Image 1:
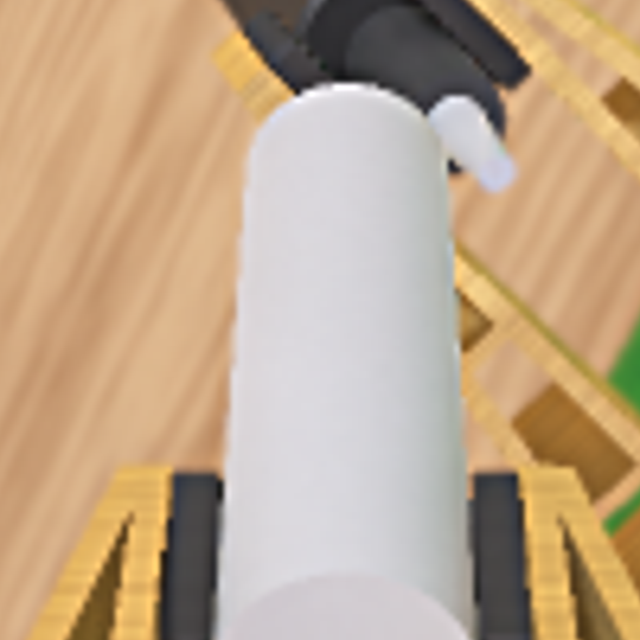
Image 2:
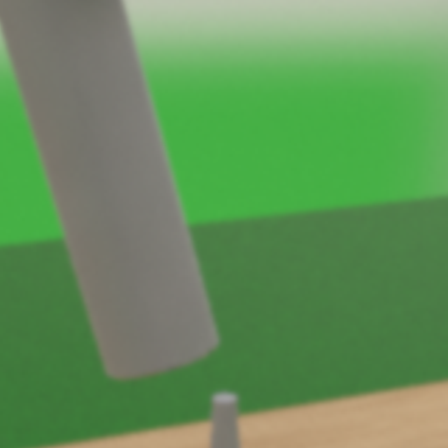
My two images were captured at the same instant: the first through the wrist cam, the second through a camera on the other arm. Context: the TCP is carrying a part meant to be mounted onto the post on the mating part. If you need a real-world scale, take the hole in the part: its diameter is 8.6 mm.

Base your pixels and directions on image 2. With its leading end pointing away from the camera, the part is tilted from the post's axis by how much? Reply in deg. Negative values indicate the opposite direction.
-5
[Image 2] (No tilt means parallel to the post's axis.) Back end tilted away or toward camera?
away
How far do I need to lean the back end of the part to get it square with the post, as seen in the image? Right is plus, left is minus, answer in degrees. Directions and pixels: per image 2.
14°
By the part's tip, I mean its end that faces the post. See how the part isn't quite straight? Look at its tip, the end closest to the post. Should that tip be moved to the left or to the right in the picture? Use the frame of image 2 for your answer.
Left
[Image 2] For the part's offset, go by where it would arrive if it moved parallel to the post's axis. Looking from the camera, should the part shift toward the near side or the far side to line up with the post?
Near side
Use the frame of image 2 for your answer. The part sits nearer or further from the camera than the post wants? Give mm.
Further, 7.3 mm.
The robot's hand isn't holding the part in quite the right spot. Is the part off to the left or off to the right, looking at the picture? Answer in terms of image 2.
It's off to the left.
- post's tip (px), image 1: (497, 173)
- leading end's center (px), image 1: (347, 174)
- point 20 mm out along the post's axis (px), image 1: (603, 297)
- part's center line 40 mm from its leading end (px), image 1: (345, 567)
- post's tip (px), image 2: (224, 397)
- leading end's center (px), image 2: (163, 359)
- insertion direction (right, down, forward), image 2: [0.01, 0.91, 0.42]
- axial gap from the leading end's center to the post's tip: 1.6 mm
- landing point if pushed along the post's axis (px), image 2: (163, 374)
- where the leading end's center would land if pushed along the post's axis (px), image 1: (340, 165)
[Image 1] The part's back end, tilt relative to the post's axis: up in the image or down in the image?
down
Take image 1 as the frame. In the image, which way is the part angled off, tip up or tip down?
Tip up
